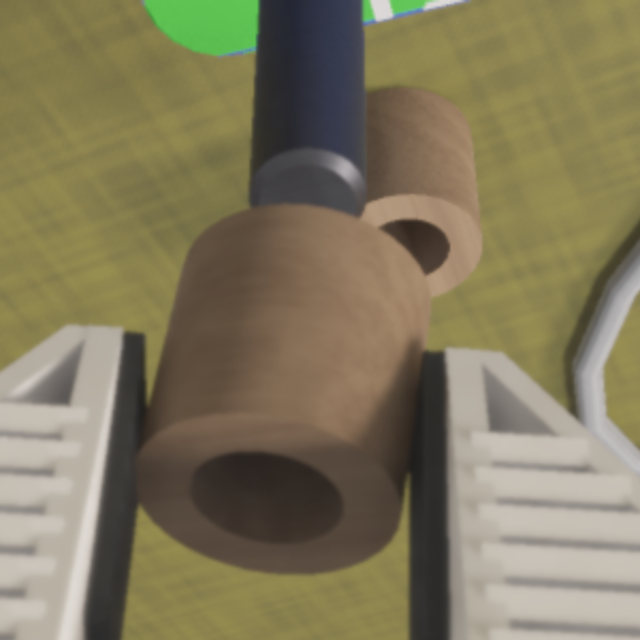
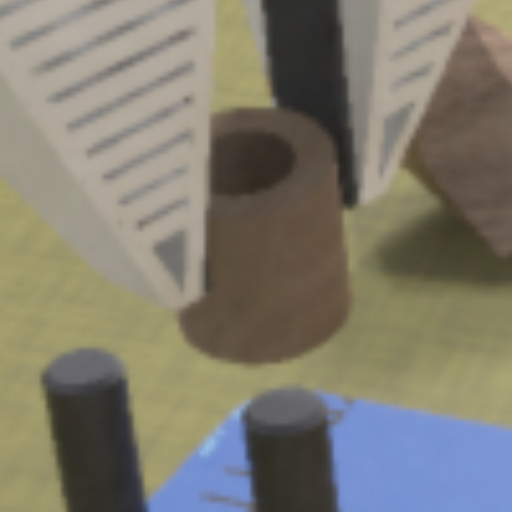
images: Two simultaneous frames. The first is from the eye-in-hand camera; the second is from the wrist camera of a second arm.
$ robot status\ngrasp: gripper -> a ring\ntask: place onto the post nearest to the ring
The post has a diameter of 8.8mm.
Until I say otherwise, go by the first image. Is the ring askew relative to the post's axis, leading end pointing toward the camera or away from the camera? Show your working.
If it were straight, the ring would be seen about 41° from end-on
It's seen about 49° from end-on
Its back end leans 49 - 41 = 8° away from the camera, so its leading end points toward the camera
So: toward
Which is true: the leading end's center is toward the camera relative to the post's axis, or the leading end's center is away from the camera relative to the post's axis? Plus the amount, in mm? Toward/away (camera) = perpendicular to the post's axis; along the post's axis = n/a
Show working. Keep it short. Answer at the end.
The first image: leading end at (306, 291), post at (307, 204)
The second image: leading end at (264, 308), post at (283, 405)
Let g be the gap along the axis, d the offset away from the first image's camera, and s the offset to the right in the first image
s ≈ 0.0 mm
In the first image it looks 6.0 mm out along the axis: 0.62 g + 0.78 d = 6.0
In the second image it looks 9.7 mm out along the axis: 0.85 g - 0.39 d + 0.34 s = 9.7
Solving: g = 10.9 mm, d = -1.0 mm
So: toward, 1.0 mm
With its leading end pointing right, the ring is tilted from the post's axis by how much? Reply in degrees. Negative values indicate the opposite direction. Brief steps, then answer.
Leading end at (306, 291)
10 mm back along its center line: (284, 403)
If it were straight, that would be at (304, 392)
The difference has a component of 20.1 px left
At about 15.18 px/mm, that's 20.1 / 15.18 = 1.3 mm
Its back end leans asin(1.3 / 10) = 7° that way, so its leading end points right
So: 7
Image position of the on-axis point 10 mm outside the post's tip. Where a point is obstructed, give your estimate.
(306, 294)
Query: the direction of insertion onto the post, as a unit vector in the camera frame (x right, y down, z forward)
[0.02, -0.75, 0.66]
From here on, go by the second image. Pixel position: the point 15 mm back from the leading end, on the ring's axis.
(246, 186)
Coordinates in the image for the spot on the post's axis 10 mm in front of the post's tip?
(272, 319)
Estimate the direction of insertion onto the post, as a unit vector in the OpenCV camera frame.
[0.10, 0.81, 0.58]
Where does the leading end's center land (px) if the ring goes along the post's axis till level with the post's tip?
(276, 402)
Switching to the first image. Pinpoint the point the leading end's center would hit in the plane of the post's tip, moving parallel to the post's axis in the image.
(307, 193)
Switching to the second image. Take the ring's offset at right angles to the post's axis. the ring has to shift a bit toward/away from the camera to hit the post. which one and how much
toward, 0.7 mm
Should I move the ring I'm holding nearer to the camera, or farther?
I should move it nearer.
